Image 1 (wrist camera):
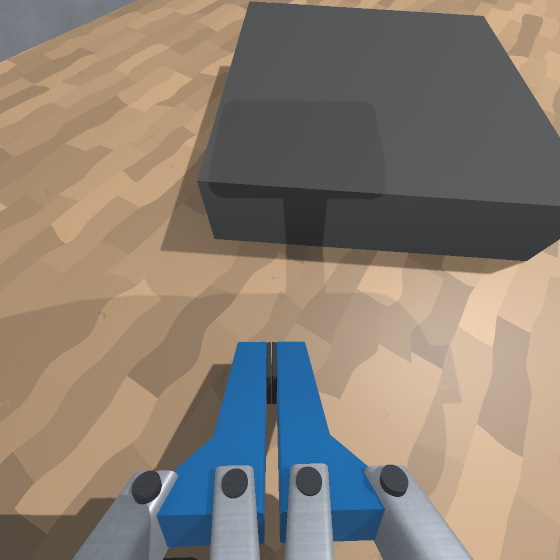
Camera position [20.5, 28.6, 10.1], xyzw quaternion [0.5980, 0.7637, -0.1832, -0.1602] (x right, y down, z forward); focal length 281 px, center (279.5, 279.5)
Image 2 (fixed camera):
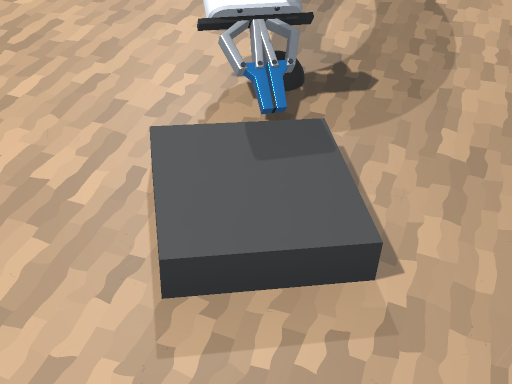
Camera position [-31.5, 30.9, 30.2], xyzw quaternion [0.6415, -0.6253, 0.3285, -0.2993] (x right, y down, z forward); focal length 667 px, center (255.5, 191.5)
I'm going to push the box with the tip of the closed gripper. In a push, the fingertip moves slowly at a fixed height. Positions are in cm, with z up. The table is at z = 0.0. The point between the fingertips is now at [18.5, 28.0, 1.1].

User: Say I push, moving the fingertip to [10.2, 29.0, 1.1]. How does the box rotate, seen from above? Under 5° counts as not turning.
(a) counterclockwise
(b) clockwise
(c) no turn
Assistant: c
